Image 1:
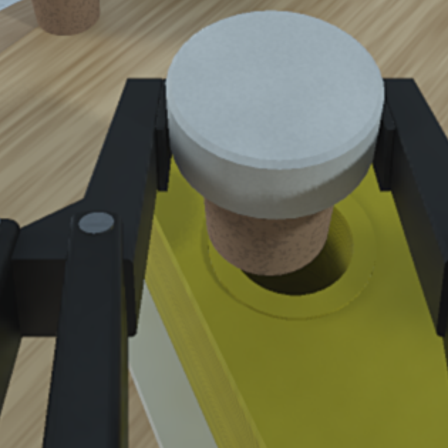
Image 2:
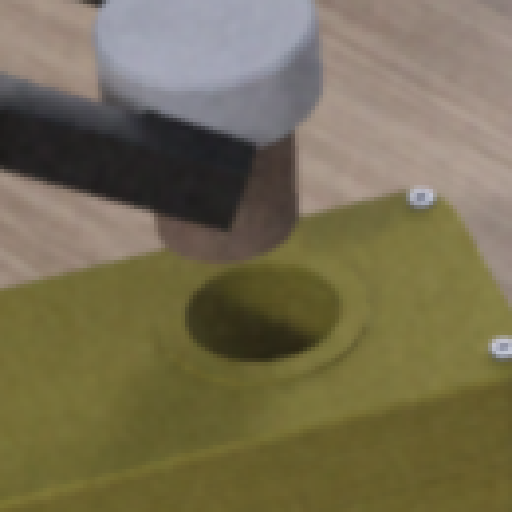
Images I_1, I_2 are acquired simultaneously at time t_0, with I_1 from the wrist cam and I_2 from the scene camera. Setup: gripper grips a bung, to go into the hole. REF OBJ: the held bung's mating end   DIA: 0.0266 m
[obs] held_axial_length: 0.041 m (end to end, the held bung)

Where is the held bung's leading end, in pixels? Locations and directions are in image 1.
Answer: (267, 220)
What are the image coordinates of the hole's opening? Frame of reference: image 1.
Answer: (291, 239)
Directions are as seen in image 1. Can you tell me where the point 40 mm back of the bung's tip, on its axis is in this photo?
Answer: (274, 83)
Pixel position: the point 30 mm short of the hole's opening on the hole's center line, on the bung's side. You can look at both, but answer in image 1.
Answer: (299, 152)
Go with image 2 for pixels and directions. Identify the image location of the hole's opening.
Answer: (262, 311)
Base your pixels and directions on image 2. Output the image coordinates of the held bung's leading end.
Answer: (227, 218)
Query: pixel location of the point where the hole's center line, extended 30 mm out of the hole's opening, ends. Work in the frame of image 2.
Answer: (247, 173)
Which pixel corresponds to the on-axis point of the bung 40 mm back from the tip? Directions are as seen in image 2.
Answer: (204, 25)
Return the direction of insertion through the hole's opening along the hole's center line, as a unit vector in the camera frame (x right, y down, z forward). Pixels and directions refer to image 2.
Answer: [0.05, 0.73, 0.68]
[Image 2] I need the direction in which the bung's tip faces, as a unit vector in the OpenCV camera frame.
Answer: [0.05, 0.73, 0.68]
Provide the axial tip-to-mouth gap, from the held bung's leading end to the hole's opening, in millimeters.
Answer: 15.5 mm
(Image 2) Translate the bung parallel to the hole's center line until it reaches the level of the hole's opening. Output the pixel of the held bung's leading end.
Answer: (235, 288)
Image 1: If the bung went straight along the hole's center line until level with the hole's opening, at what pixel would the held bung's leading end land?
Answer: (265, 263)
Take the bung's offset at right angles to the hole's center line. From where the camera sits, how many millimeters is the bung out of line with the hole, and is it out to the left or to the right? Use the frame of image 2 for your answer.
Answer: 4.3 mm, to the left
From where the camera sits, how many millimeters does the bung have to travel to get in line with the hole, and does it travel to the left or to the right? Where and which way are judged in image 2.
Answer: 4.3 mm, to the right
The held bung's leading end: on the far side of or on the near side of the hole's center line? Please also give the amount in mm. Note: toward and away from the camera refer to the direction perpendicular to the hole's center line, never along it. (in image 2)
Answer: far side, 7.3 mm
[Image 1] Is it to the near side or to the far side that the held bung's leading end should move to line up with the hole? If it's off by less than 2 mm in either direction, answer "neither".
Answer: far side
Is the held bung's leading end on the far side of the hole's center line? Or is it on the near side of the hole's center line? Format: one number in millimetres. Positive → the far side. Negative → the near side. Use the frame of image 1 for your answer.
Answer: -6.5
